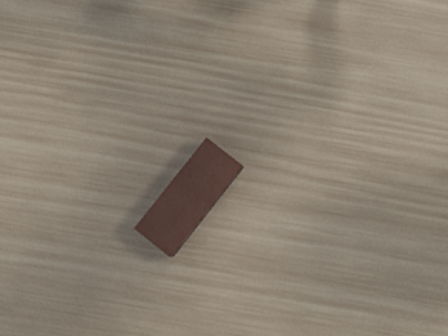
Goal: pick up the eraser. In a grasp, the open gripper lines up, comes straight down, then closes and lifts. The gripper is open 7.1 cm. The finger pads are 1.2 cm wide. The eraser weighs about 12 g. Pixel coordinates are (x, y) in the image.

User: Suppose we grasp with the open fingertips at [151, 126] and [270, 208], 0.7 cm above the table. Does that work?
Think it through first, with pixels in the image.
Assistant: Way in: clear.
The fingers overlap it by 0.5 cm from their tips.
Width at the pads: 2.2 cm
Once gripped, the pads press on it head-on.
Weight: about 12 g
Center of mass: [190, 197], 1.8 cm horizontally from the middle of where it's gripped
The pads can hold that.
Answer: Yes.
